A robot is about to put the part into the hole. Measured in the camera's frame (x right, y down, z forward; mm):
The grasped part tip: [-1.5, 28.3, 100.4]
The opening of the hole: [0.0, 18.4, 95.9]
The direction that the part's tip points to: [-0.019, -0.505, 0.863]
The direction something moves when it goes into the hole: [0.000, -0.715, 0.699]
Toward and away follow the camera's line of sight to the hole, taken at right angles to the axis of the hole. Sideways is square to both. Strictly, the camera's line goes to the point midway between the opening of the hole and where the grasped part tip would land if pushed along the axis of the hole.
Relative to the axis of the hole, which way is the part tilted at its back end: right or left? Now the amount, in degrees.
right, 1°
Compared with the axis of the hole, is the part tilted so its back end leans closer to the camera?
yes
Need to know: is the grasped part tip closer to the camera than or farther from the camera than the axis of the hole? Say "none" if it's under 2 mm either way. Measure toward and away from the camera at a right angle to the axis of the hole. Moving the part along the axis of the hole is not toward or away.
farther
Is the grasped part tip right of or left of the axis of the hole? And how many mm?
left, 1 mm
